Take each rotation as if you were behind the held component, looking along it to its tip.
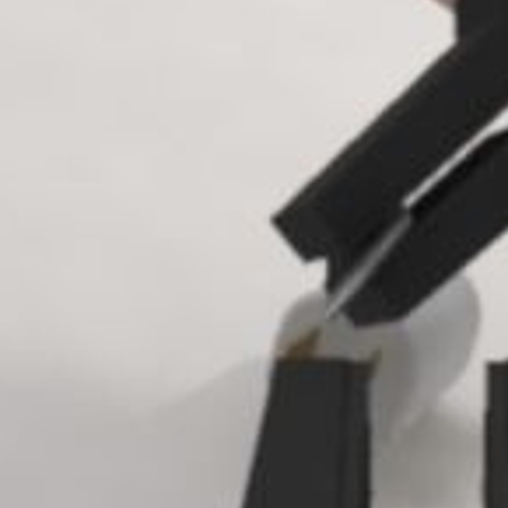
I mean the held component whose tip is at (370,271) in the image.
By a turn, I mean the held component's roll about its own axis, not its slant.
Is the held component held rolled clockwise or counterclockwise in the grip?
Clockwise

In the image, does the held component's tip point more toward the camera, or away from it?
Toward
